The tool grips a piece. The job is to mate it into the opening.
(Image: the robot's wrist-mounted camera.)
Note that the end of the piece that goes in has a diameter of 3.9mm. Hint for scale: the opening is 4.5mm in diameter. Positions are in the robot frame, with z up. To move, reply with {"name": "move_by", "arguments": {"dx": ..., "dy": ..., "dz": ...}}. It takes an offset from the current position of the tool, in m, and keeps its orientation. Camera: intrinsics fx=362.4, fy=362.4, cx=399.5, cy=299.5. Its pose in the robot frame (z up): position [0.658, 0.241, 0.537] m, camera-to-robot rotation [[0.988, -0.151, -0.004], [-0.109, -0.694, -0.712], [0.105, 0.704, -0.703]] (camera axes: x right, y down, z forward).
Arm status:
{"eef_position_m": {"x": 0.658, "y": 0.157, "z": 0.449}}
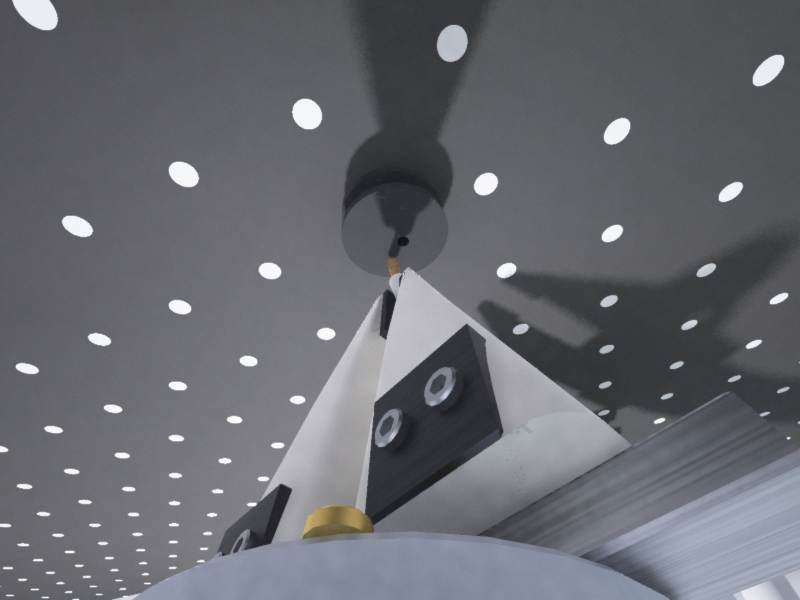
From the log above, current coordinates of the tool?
{"x": 0.658, "y": 0.157, "z": 0.449}
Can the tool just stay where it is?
{"name": "move_by", "arguments": {"dx": 0.000, "dy": 0.000, "dz": 0.000}}
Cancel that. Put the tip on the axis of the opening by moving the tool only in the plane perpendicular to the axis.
{"name": "move_by", "arguments": {"dx": 0.005, "dy": 0.007, "dz": 0.000}}
